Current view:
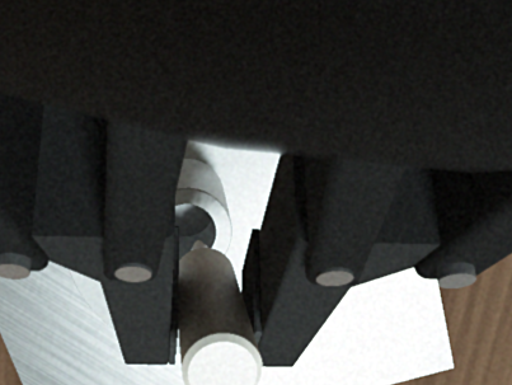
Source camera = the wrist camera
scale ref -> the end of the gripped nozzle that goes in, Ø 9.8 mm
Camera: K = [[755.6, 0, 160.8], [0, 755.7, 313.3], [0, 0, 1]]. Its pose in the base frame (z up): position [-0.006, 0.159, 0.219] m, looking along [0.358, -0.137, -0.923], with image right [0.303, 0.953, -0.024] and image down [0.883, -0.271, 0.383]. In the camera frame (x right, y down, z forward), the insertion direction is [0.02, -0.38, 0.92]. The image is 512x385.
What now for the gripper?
Shift the gripped nozzle 2.6 mm left. Then push it straight in.

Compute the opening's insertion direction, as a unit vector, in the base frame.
[0.00, 0.00, -1.00]

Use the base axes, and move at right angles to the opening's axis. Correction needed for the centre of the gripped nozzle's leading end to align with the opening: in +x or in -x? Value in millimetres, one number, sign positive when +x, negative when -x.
-1.4

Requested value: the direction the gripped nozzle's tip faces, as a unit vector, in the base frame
[-0.01, -0.03, -1.00]

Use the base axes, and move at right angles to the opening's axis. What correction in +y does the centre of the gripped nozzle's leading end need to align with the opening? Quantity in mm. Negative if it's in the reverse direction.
-2.3
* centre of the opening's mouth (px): (186, 233)
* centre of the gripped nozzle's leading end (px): (198, 244)
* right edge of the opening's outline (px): (216, 231)
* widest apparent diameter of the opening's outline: 59 px
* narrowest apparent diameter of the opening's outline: 57 px
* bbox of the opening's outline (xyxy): [157, 204, 216, 260]
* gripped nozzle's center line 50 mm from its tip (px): (215, 333)
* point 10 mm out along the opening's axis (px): (187, 245)
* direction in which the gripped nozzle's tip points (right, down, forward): [-0.01, -0.38, 0.92]
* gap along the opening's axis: 6.9 mm
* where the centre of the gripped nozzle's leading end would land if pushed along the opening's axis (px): (198, 235)
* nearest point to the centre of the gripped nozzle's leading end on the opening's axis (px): (187, 241)
